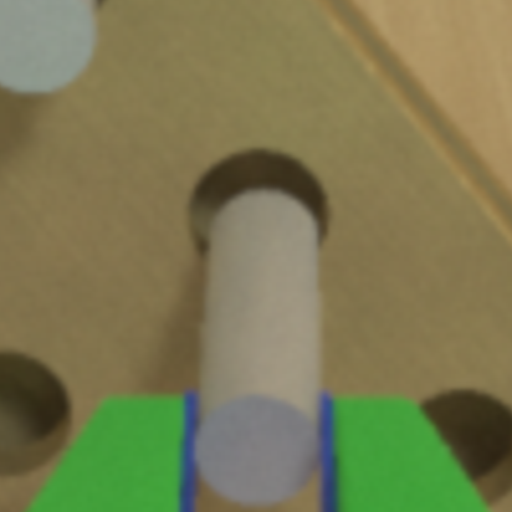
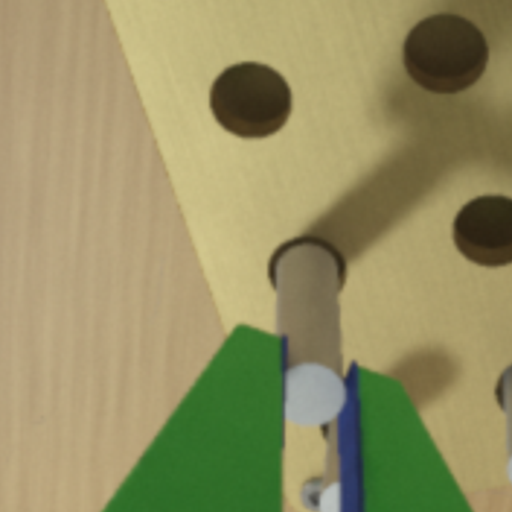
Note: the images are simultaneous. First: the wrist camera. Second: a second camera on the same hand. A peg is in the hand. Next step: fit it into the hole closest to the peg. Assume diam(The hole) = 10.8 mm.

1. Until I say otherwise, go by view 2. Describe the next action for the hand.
Tilt the peg's back end 5° to the left and 4° further from the camera, pivoting on its leading end. Move the peg 1.1 mm further from the camera. Then guide it straight in.

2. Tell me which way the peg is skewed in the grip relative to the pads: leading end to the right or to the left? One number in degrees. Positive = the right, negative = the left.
-1

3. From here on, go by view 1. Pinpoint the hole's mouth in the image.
(258, 216)

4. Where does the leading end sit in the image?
(263, 240)

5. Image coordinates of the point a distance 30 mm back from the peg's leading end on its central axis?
(258, 430)

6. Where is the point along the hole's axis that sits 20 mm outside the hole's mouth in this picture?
(271, 312)

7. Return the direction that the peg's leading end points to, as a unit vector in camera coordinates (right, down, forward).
[0.02, -0.53, 0.85]

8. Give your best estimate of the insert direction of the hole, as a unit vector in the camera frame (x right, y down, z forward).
[-0.04, -0.46, 0.89]

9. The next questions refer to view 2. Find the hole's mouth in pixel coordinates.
(307, 271)

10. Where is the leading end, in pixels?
(306, 272)

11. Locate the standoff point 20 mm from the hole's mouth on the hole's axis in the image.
(294, 348)

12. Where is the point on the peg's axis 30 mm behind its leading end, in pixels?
(309, 383)

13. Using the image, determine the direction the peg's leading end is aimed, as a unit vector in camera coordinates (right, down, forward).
[-0.01, -0.53, 0.85]

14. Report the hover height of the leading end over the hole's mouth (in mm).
2.3 mm

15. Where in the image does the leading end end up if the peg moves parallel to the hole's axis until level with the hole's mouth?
(308, 264)

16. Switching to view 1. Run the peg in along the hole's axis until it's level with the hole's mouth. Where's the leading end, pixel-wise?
(262, 229)

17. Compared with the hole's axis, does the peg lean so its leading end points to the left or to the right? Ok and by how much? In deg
Right, 4°

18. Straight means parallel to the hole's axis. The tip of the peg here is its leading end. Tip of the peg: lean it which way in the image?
Left

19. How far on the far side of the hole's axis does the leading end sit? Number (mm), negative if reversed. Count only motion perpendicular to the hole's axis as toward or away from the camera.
1.1
